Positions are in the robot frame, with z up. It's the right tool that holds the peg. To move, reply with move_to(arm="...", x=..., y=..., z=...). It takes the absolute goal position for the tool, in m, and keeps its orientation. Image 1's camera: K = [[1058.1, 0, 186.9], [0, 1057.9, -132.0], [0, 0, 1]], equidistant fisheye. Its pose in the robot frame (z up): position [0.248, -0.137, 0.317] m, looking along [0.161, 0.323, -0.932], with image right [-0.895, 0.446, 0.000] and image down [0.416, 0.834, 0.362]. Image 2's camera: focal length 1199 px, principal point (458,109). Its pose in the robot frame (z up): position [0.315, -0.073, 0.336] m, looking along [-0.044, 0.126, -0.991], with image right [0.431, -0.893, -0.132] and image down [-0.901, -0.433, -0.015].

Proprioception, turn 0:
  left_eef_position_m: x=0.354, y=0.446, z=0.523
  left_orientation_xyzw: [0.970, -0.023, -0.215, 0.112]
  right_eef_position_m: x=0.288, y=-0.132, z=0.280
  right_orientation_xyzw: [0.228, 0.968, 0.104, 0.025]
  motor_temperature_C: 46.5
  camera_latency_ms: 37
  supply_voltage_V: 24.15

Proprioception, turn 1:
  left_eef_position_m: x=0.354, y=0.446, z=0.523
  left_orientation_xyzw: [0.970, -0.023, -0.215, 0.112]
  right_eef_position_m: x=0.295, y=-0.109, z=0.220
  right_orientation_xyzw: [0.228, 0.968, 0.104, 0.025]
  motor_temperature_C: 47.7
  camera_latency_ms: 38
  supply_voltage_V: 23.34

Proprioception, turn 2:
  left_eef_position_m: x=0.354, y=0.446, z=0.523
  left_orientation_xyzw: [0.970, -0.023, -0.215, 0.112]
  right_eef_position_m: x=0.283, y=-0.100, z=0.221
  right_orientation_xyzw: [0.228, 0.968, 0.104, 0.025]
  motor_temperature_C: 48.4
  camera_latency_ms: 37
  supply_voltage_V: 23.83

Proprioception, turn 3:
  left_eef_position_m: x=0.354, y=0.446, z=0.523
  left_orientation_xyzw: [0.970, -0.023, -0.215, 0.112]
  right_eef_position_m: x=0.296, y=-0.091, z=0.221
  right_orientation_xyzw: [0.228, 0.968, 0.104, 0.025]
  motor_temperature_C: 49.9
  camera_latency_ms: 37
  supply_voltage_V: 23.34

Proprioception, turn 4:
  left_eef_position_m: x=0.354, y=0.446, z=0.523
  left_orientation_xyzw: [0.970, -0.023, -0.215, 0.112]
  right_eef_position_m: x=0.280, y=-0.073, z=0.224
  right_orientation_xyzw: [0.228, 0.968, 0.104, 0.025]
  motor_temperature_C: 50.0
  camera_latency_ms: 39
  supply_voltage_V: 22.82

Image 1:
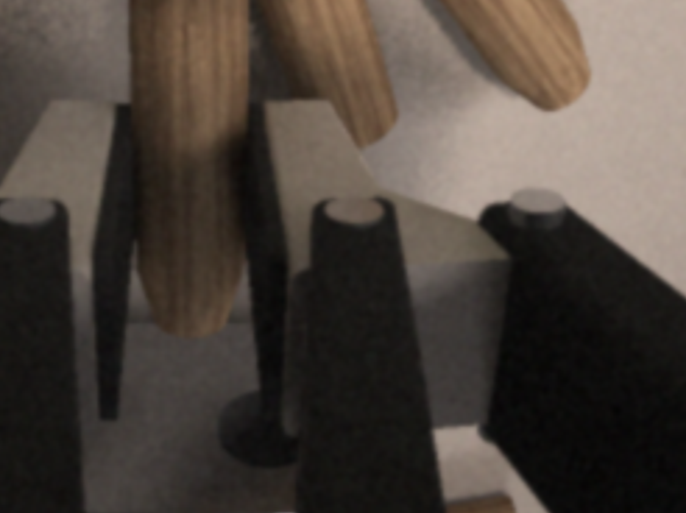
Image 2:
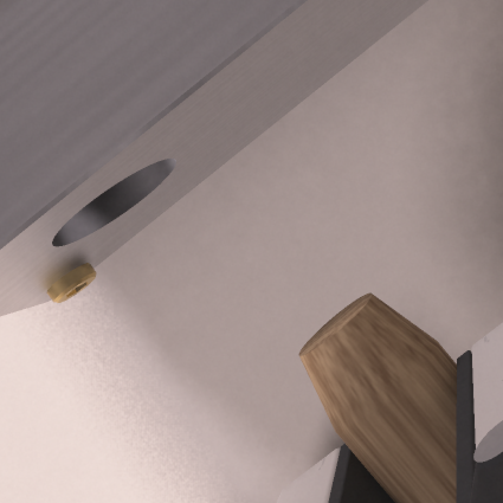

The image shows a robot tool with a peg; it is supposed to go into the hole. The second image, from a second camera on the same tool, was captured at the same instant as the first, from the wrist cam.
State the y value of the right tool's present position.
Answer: -0.073
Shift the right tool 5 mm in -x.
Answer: move_to(arm="right", x=0.275, y=-0.073, z=0.224)
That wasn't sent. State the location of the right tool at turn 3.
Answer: x=0.296, y=-0.091, z=0.221
